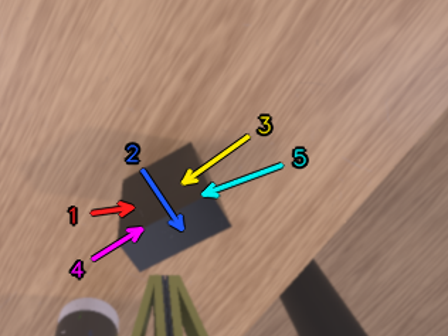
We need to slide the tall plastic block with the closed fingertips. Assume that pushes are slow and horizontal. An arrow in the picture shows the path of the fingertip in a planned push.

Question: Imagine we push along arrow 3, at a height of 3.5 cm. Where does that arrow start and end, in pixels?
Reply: From (247, 136) to (183, 182)

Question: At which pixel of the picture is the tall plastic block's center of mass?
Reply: (168, 199)

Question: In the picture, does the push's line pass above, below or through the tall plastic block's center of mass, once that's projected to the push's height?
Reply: Through it

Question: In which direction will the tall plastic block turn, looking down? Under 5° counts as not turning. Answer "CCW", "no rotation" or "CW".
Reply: no rotation
